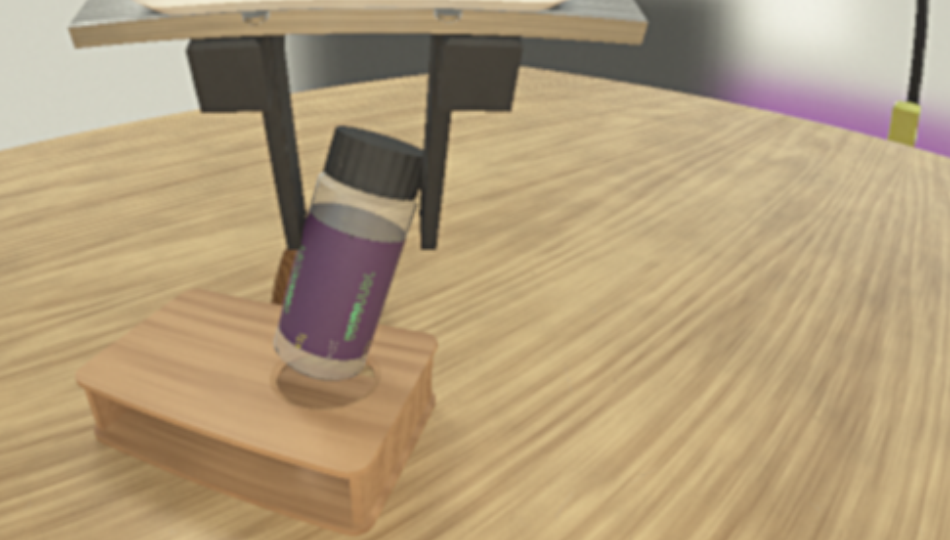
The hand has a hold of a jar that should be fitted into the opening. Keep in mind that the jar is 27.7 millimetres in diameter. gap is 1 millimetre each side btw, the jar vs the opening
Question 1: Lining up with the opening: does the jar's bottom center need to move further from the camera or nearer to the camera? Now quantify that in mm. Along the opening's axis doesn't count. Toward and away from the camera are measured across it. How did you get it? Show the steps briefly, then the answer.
Bottom at (317, 358), opening at (325, 374)
Gap along the axis ≈ 5.8 mm
Pushed straight in, it lands at (319, 373)
Its miss has a component of 1.7 px further from the camera
Scale that way ≈ 1.92 px/mm
Offset = 1.7 / 1.92 = 0.9 mm
Final answer: Nearer, 0.9 mm
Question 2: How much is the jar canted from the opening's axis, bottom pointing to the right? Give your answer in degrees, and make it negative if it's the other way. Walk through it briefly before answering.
Bottom at (317, 358)
50 mm back along its center line: (364, 200)
If it were straight, that would be at (304, 198)
The difference has a component of 60.6 px to the right
At about 3.76 px/mm, that's 60.6 / 3.76 = 16.1 mm
Its tail end leans asin(16.1 / 50) = 19° that way, so its bottom points to the left
Final answer: -19
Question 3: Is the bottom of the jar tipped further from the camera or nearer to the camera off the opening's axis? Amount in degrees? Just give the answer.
Nearer, 3°
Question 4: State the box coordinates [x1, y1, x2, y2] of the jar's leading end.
[279, 337, 355, 380]
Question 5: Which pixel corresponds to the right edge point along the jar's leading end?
(355, 365)
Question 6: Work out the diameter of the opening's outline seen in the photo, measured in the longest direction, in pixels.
98 px
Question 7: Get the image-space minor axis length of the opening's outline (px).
57 px
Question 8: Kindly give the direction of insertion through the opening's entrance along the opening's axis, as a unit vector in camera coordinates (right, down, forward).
[0.02, 0.93, 0.36]
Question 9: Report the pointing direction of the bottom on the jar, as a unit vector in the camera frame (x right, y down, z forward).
[-0.29, 0.92, 0.26]
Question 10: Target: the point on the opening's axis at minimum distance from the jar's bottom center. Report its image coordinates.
(324, 359)
